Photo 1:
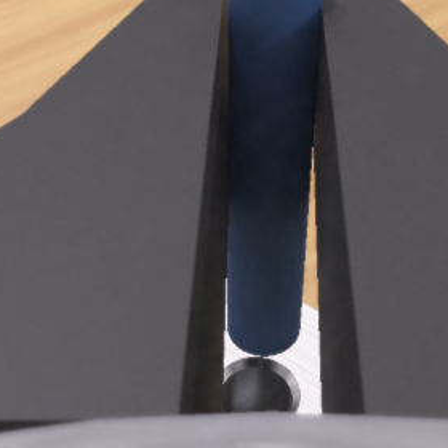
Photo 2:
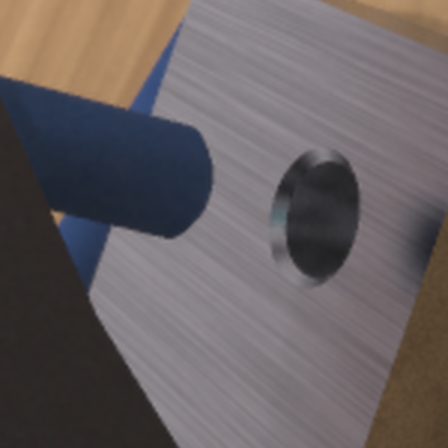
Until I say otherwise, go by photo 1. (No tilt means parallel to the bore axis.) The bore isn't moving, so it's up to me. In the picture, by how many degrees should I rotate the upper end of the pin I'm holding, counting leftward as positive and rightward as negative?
-3°
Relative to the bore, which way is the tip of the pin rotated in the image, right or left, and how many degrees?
Right, 3 degrees
